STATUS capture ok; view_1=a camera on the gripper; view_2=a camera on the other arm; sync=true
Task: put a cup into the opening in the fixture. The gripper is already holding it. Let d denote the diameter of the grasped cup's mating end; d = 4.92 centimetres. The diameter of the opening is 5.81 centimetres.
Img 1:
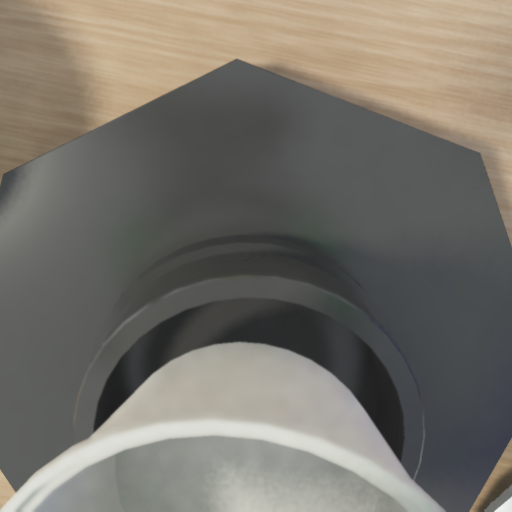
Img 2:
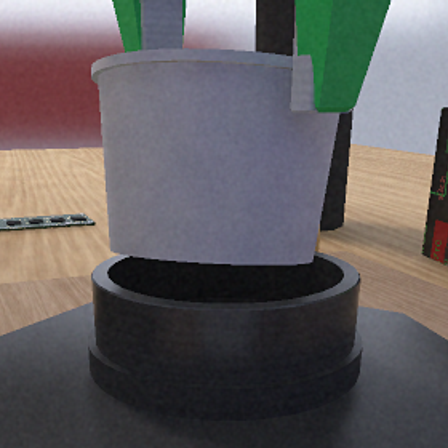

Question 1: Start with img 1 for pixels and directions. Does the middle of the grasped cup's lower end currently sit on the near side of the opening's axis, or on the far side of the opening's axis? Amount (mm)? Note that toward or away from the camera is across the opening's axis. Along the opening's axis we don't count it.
Far side, 3 mm
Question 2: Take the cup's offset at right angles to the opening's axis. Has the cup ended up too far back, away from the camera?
Yes
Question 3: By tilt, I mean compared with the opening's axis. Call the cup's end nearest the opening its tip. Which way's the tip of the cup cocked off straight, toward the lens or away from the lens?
Away
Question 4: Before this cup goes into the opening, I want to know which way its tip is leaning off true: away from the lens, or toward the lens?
Away from the lens
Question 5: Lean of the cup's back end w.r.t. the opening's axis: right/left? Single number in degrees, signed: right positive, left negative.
-5
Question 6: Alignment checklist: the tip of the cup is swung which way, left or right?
right
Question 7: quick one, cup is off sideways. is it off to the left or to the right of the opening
to the left
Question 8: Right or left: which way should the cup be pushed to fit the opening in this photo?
It should be pushed to the right.
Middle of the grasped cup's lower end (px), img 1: (244, 474)
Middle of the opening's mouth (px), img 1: (248, 444)
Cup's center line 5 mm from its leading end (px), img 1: (242, 490)
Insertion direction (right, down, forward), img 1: [0.00, -0.24, 0.97]
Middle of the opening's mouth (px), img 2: (224, 269)
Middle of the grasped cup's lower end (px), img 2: (211, 254)
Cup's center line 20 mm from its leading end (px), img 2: (216, 168)
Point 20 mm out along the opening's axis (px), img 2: (226, 185)
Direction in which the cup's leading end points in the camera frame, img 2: [-0.05, 0.96, 0.27]
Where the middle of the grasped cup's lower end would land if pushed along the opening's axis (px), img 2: (211, 270)
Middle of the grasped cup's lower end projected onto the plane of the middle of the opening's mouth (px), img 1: (243, 459)
